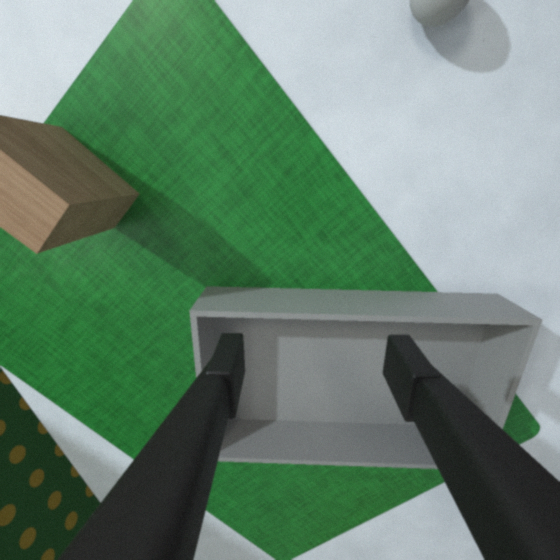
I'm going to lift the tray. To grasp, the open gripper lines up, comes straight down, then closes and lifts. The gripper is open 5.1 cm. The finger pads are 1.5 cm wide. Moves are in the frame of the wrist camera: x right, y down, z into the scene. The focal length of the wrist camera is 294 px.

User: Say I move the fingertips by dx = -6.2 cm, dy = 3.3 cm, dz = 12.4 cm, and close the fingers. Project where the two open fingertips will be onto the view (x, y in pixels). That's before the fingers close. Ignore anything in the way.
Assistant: (184, 356) and (248, 357)

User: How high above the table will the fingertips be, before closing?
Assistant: 1.0 cm

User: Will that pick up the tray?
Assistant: Yes.
